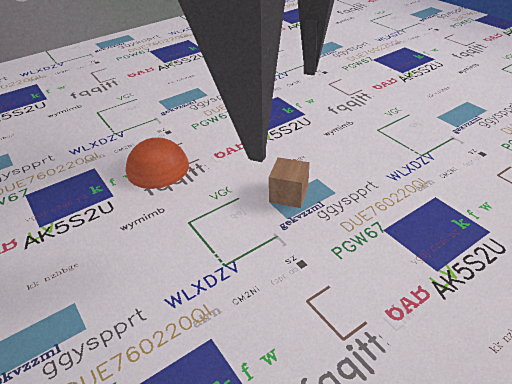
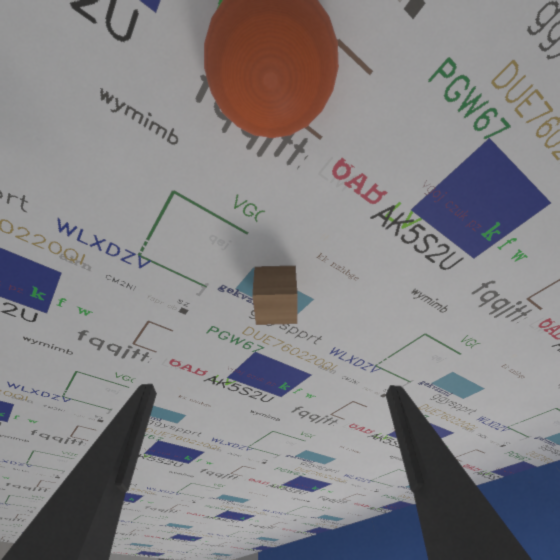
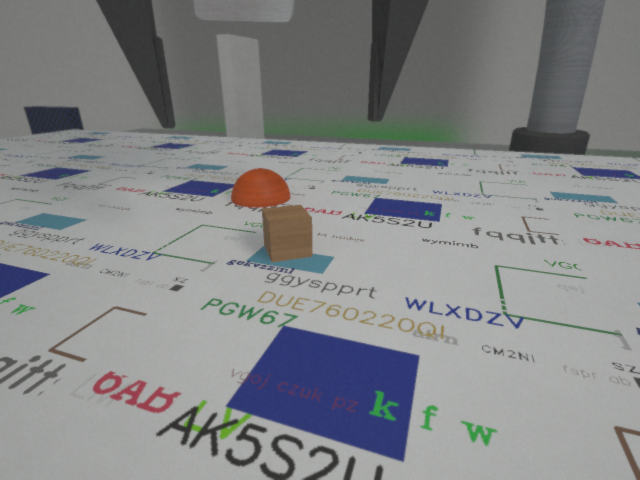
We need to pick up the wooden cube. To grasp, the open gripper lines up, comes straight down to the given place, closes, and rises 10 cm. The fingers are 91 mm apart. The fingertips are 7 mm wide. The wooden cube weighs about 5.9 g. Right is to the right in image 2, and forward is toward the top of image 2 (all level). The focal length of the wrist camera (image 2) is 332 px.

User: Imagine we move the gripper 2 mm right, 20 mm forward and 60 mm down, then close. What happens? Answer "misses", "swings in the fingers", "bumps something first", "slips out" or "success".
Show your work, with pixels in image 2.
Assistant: Open fingertips: (182, 253) and (369, 255)
Their height above the table: 4 mm
Way in: clear.
Between the pads: nothing. They close 7 mm to the side of it.
Answer: misses
